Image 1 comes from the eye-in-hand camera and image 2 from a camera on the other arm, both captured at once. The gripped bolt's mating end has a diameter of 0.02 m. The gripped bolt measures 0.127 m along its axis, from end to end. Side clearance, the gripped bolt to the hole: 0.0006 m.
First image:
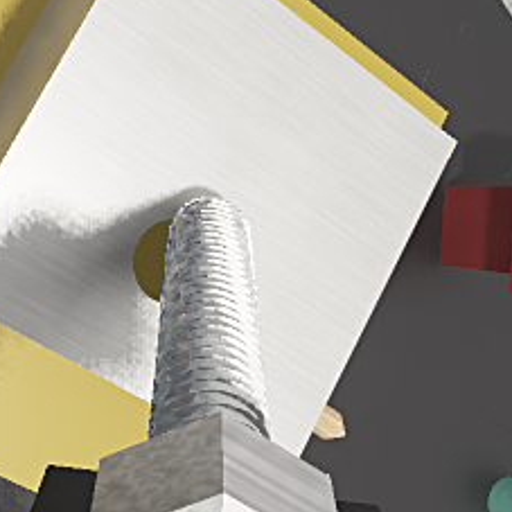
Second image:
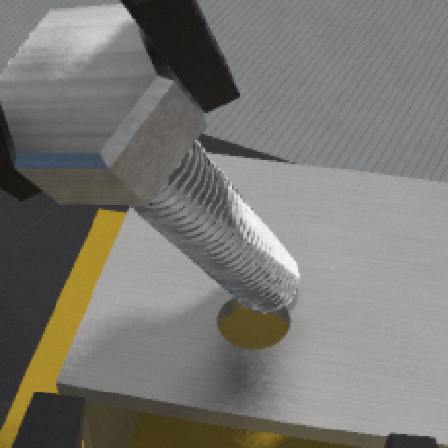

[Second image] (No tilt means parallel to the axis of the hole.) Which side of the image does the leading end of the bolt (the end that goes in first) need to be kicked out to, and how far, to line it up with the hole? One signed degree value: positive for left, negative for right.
15°

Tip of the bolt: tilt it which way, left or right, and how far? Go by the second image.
15° to the left

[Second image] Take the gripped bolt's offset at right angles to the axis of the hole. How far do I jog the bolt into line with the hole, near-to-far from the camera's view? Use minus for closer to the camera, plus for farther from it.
-9 mm

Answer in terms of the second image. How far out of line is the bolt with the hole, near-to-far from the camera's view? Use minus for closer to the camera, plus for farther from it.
+9 mm

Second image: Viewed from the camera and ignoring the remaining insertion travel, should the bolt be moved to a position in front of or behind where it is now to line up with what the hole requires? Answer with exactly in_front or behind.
in_front

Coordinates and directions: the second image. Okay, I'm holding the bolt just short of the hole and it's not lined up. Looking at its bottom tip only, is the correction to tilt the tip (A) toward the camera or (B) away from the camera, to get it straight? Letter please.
A

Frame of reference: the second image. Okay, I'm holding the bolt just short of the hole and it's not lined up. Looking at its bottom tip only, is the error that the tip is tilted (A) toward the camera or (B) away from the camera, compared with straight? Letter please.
B

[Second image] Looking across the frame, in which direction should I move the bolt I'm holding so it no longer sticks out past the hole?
To the left.

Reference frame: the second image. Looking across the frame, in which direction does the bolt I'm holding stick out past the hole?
To the right.

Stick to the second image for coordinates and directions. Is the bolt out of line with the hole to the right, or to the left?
right
